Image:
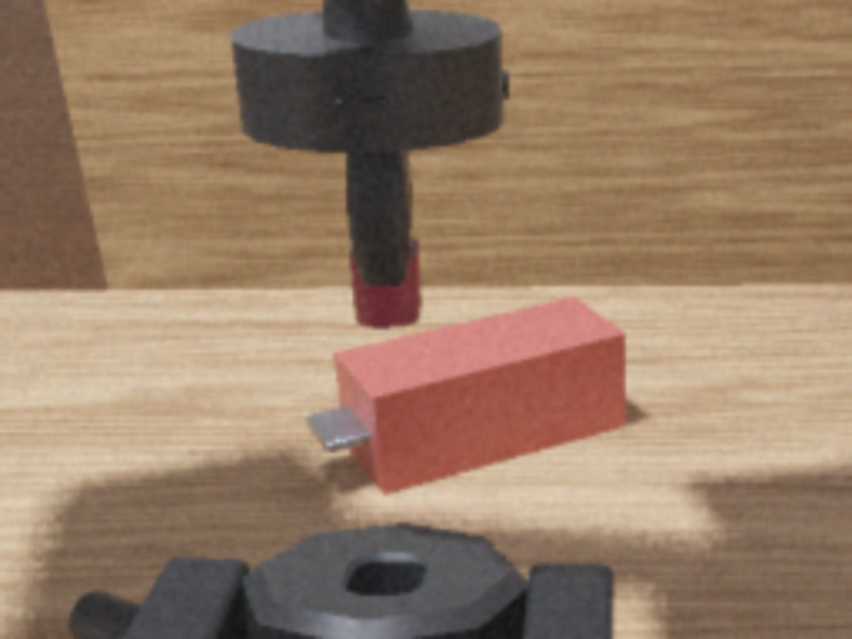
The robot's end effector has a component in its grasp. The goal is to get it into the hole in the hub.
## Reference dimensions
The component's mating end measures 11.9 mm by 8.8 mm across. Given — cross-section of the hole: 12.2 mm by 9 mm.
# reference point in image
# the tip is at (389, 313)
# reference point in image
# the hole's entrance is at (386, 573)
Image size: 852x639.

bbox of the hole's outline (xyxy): [345, 555, 425, 593]
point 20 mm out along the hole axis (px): (380, 417)
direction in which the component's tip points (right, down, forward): [0.00, 0.88, 0.47]
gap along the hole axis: 27.6 mm
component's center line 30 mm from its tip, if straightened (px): (380, 78)
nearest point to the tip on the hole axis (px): (377, 354)
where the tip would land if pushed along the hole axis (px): (395, 506)
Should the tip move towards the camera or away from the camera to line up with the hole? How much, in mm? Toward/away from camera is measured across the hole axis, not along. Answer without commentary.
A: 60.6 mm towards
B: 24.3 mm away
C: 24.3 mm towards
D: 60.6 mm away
C
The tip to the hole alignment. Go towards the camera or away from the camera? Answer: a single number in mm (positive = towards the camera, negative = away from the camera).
+24.3
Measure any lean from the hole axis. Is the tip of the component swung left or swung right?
It's swung right.
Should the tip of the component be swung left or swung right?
It should be swung left.
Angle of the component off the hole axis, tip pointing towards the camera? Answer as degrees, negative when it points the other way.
-9.5
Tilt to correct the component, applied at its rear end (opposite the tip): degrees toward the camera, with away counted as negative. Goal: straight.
-9.5°
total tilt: 9.7°
